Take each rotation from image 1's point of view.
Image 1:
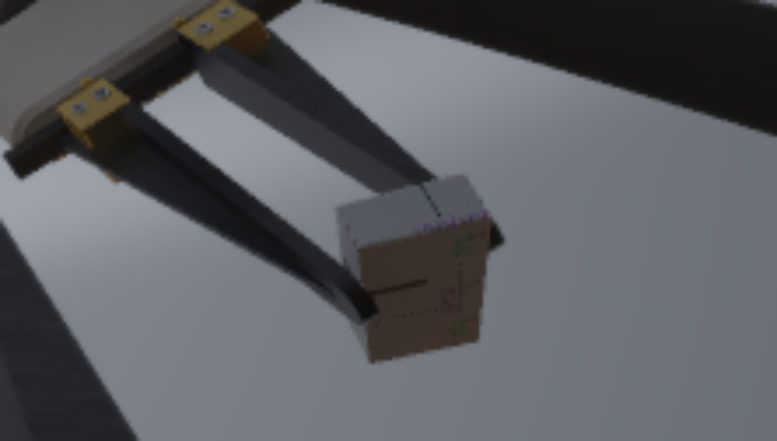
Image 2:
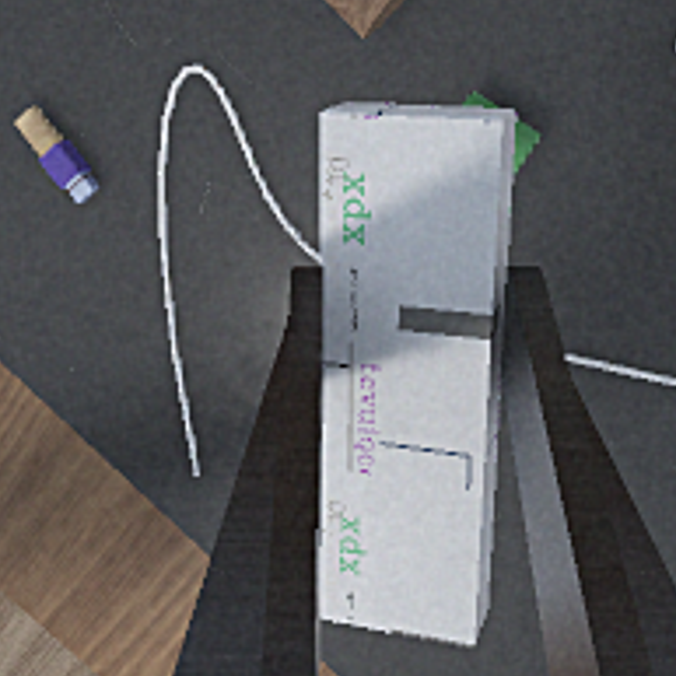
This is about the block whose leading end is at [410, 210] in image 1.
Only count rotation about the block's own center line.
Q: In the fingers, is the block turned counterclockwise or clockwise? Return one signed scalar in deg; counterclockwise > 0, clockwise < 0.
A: -18
